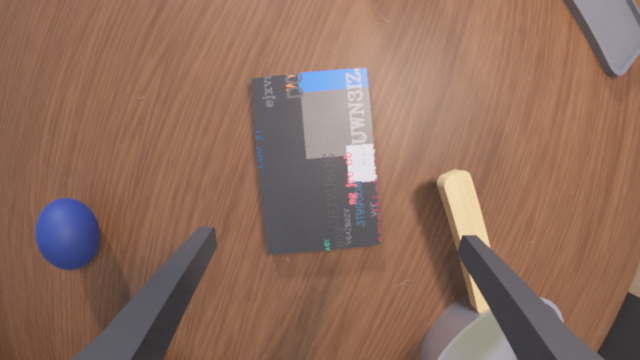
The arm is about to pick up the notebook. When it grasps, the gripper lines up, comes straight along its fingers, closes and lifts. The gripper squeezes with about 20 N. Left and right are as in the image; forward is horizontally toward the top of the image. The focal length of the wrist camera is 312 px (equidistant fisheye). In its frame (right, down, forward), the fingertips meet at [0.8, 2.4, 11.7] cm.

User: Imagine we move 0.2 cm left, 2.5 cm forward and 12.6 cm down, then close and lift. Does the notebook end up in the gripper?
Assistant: No

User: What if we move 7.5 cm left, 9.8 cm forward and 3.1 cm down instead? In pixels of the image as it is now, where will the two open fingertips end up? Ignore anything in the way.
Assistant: [116, 41] and [283, 27]

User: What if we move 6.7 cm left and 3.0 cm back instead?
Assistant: [99, 286] and [297, 316]

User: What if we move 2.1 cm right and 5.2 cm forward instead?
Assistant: [265, 99] and [506, 118]

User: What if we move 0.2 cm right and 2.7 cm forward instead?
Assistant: [218, 166] and [469, 177]
